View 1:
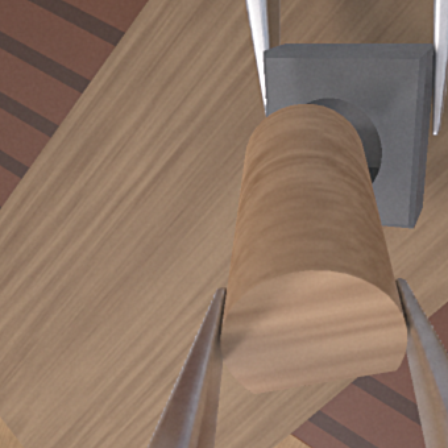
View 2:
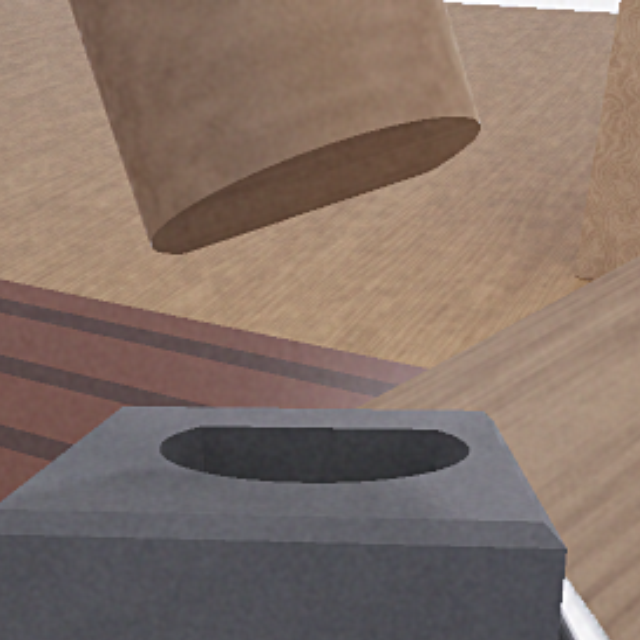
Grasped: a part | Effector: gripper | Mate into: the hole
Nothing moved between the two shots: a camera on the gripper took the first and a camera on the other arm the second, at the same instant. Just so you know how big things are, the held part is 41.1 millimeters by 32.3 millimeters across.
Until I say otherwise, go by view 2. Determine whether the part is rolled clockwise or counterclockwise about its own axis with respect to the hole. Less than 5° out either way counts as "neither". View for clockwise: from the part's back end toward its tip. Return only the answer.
counterclockwise

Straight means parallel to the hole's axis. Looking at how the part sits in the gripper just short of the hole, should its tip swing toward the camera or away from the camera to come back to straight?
Its tip should swing 10° away from the camera.

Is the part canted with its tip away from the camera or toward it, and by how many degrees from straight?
Tip toward the camera, 10°

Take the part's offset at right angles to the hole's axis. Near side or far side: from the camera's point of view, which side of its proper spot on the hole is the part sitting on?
Near side

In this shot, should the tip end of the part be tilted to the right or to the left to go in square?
It should be tilted to the left.

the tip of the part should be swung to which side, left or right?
left

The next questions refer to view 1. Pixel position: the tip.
(304, 163)

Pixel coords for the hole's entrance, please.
(330, 152)

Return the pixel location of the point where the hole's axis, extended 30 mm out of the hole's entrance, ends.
(306, 175)

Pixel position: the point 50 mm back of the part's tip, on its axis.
(308, 241)

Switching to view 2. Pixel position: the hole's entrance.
(313, 445)

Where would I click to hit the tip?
(313, 192)

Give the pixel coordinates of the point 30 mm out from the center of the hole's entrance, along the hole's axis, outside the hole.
(315, 210)

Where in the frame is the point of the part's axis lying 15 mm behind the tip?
(274, 67)

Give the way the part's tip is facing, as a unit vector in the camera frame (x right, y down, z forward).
[0.31, 0.94, 0.12]

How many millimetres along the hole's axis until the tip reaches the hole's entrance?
32.1 mm

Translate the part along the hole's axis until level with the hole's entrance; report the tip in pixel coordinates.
(310, 453)

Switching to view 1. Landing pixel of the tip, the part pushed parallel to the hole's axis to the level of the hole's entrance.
(330, 139)
